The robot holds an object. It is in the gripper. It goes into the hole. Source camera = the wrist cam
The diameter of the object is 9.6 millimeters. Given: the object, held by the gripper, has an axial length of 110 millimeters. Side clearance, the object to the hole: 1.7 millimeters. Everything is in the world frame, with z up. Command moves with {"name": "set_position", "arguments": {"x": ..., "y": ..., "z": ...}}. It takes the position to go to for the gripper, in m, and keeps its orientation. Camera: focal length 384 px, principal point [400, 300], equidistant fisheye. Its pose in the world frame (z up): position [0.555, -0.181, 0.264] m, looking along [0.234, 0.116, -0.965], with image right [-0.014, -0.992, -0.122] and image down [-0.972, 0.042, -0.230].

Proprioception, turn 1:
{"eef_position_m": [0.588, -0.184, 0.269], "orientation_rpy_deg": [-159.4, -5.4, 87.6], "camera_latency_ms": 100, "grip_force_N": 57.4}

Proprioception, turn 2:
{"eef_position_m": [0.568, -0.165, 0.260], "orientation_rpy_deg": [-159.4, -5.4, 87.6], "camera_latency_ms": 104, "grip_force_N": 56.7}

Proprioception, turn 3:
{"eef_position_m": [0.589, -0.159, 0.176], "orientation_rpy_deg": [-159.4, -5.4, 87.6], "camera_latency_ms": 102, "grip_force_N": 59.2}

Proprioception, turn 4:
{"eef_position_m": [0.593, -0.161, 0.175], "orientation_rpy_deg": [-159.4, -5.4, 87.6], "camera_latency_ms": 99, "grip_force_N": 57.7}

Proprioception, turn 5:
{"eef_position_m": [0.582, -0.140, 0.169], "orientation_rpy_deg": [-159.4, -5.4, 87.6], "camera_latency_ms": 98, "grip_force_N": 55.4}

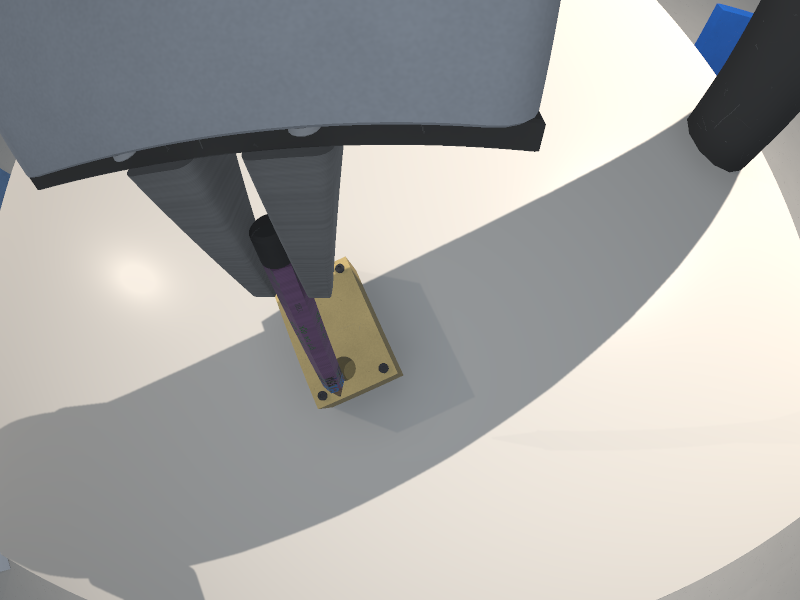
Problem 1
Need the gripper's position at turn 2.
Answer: [0.568, -0.165, 0.260]
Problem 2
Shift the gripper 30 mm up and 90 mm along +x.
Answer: {"name": "set_position", "arguments": {"x": 0.672, "y": -0.140, "z": 0.199}}
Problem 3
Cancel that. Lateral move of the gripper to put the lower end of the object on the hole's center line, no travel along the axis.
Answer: {"name": "set_position", "arguments": {"x": 0.596, "y": -0.136, "z": 0.169}}
